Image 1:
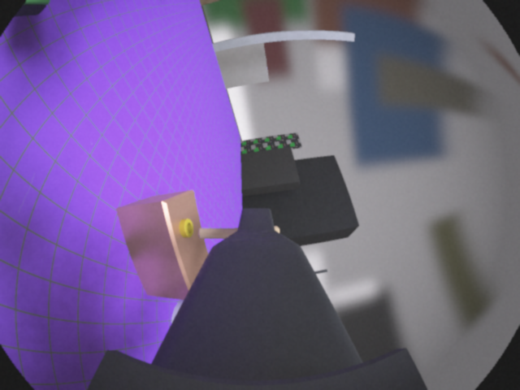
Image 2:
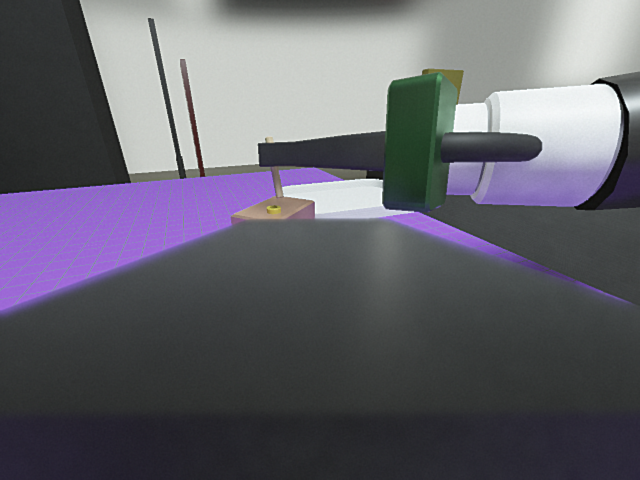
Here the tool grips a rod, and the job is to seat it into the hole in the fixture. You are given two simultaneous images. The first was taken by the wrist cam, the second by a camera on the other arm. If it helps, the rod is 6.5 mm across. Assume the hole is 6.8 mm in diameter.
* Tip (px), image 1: [198, 233]
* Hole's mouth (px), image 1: [189, 228]
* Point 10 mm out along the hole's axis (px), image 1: [203, 226]
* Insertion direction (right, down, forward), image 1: [-0.99, 0.14, 0.10]
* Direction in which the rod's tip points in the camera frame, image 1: [-0.98, -0.01, -0.20]
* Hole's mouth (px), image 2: [273, 207]
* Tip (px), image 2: [280, 197]
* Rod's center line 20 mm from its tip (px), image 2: [275, 173]
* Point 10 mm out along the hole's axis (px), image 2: [272, 195]
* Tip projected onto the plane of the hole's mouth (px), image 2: [280, 207]
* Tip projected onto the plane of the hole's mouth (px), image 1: [186, 234]
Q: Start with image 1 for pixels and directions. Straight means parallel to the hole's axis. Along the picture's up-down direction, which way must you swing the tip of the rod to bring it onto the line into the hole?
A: Downward
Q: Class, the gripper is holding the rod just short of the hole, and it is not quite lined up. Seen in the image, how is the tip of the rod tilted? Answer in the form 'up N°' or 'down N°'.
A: up 5°
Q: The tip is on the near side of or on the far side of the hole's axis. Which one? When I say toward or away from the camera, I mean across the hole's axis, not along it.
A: Near side
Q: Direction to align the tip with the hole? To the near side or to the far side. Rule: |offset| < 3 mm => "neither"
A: Far side
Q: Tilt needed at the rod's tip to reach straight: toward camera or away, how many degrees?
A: Away, 19°
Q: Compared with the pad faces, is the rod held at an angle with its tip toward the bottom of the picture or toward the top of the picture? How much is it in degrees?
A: 4° up
